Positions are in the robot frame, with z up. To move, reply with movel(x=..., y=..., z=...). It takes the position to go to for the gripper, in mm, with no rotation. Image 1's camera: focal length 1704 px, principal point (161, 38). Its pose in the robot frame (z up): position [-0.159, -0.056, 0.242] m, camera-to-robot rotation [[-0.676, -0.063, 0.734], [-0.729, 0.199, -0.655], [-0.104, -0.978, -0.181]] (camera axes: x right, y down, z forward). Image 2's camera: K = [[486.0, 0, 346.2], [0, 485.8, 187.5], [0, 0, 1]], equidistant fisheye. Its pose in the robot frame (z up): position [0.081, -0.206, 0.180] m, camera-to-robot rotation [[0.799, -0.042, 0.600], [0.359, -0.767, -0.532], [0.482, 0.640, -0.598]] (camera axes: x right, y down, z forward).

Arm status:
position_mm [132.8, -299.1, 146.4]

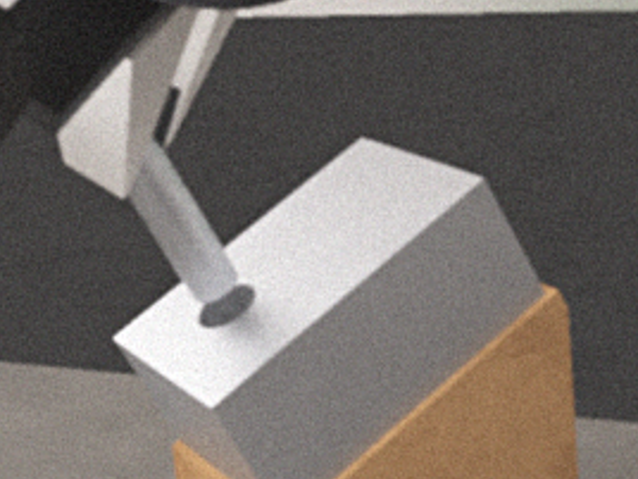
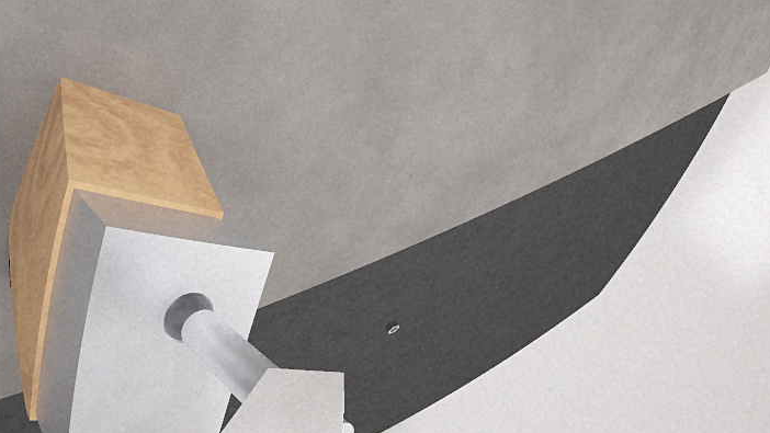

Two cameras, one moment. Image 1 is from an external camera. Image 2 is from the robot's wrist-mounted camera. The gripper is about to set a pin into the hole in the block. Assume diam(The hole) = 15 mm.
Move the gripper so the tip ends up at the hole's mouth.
movel(x=131.1, y=-300.2, z=141.5)

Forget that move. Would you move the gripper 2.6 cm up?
movel(x=132.8, y=-299.1, z=172.4)
